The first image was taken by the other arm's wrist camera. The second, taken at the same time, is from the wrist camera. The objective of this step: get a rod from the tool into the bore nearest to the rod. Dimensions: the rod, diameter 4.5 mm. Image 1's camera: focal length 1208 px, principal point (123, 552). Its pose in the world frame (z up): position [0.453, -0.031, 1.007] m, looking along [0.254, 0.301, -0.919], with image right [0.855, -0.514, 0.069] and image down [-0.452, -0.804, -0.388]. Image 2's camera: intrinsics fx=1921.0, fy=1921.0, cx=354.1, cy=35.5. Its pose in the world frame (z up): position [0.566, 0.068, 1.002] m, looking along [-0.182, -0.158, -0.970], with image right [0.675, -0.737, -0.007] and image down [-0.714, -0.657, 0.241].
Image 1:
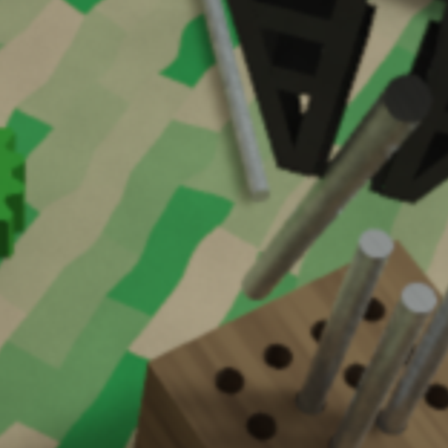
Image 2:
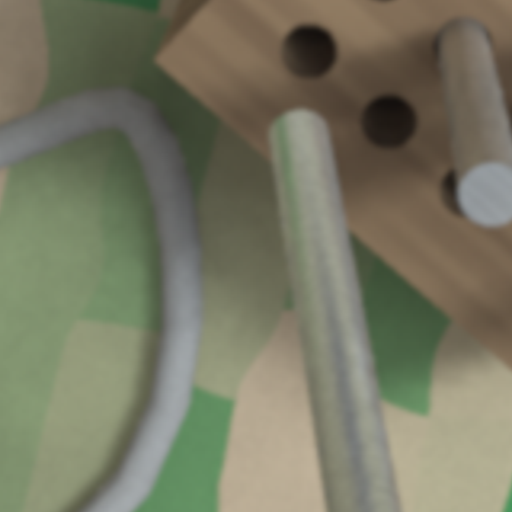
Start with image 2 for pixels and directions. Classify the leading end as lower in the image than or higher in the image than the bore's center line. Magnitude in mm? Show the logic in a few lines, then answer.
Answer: Leading end at (298, 134), bore at (309, 51)
Gap along the axis ≈ 26.2 mm
Pushed straight in, it lands at (308, 49)
Its miss has a component of 2.0 px up in the image
Scale that way ≈ 10.87 px/mm
Offset = 2.0 / 10.87 = 0.2 mm
Answer: higher, 0.2 mm

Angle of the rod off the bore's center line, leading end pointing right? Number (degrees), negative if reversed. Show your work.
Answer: Leading end at (298, 134)
30 mm back along its center line: (347, 414)
If it were straight, that would be at (281, 278)
The difference has a component of 64.4 px right
At about 16.18 px/mm, that's 64.4 / 16.18 = 4.0 mm
Its rear end leans asin(4.0 / 30) = 8° that way, so its leading end points left
Answer: -8

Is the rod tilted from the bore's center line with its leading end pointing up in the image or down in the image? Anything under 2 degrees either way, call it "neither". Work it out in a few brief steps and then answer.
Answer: Leading end at (298, 134)
30 mm back along its center line: (347, 414)
If it were straight, that would be at (281, 278)
The difference has a component of 148.6 px down in the image
At about 15.07 px/mm, that's 148.6 / 15.07 = 9.9 mm
Its rear end leans asin(9.9 / 30) = 19° that way, so its leading end points up in the image
Answer: up
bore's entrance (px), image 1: (229, 380)
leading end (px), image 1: (256, 285)
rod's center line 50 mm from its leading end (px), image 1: (356, 161)
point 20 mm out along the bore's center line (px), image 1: (249, 310)
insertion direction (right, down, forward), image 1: [-0.07, 0.39, 0.92]
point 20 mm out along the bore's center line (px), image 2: (301, 114)
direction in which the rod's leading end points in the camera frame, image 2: [-0.13, -0.54, 0.83]
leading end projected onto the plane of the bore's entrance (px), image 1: (229, 379)
